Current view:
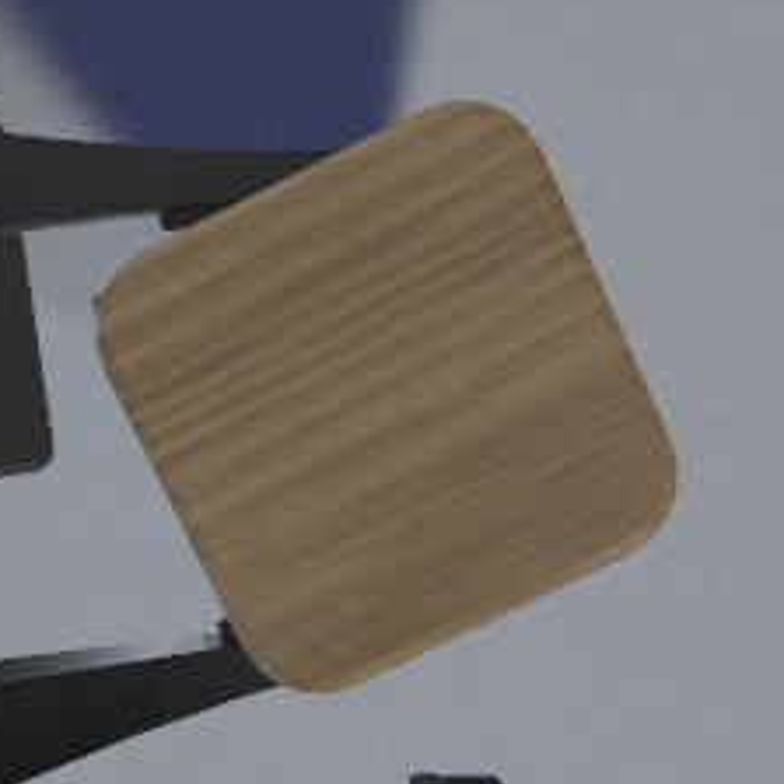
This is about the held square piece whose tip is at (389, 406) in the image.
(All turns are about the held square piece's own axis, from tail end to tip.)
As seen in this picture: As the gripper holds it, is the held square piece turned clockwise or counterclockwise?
Counterclockwise
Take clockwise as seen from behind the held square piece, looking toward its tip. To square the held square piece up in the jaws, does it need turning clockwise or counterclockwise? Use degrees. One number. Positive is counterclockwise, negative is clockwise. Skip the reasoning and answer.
19
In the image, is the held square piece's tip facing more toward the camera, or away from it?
Toward
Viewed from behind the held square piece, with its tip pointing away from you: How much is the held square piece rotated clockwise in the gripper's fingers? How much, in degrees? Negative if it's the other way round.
19
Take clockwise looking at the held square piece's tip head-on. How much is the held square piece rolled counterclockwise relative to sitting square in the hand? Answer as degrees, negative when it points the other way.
19
